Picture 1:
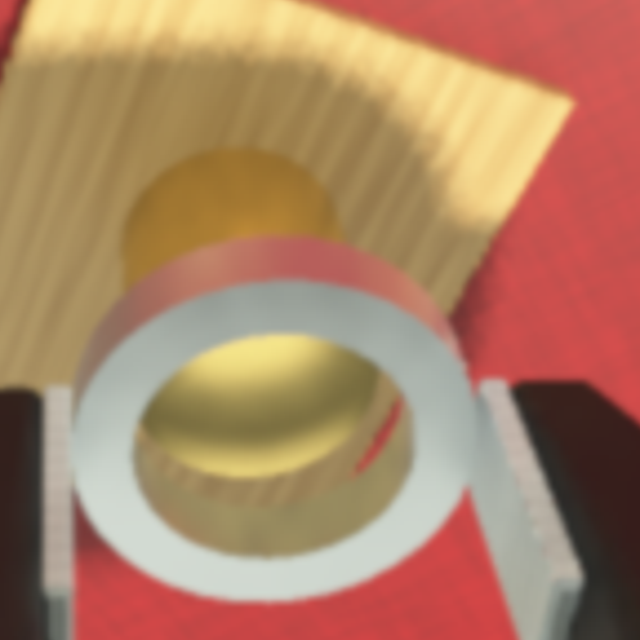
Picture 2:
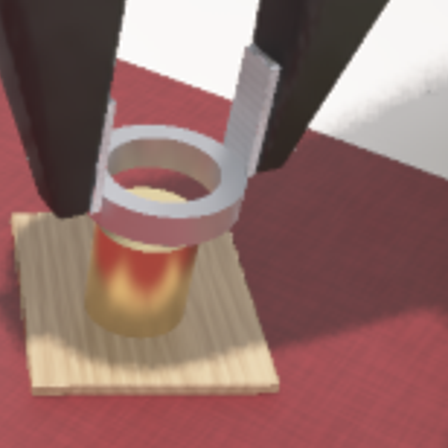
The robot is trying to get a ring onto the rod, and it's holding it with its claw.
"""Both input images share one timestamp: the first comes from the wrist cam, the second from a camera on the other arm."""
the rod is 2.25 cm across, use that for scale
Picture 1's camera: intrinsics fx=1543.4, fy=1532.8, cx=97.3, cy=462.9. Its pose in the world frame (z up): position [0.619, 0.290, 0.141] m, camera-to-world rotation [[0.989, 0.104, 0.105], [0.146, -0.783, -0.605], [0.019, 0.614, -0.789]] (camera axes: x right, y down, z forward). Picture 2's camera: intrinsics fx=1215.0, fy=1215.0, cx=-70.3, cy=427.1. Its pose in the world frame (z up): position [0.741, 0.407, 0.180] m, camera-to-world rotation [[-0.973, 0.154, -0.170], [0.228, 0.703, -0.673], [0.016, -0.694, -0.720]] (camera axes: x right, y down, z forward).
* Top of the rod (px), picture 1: [254, 378]
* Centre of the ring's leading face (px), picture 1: [266, 402]
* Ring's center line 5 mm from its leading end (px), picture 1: [271, 437]
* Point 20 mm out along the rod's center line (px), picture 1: [279, 521]
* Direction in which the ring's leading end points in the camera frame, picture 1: [0.00, -0.62, 0.79]
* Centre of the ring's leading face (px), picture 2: [157, 198]
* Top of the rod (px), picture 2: [149, 219]
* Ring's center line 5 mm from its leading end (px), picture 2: [161, 178]
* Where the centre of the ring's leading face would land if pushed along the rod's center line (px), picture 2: [153, 224]
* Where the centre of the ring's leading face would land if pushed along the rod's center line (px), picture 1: [258, 360]

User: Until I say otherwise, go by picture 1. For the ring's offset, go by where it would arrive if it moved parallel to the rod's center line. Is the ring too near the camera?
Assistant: Yes

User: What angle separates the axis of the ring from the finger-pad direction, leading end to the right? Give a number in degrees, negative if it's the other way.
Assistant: 1
